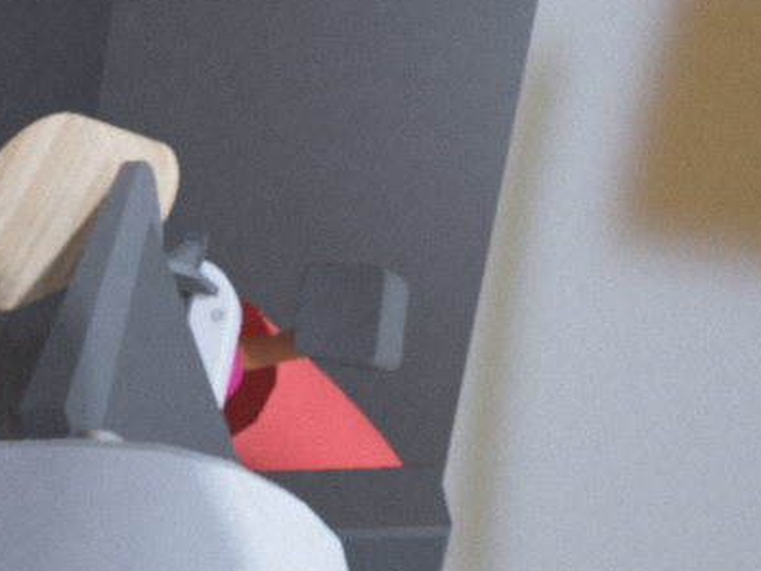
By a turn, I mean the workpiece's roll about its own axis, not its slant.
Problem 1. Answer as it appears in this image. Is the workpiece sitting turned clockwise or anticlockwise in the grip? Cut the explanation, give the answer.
Clockwise

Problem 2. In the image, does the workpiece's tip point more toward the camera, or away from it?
Away
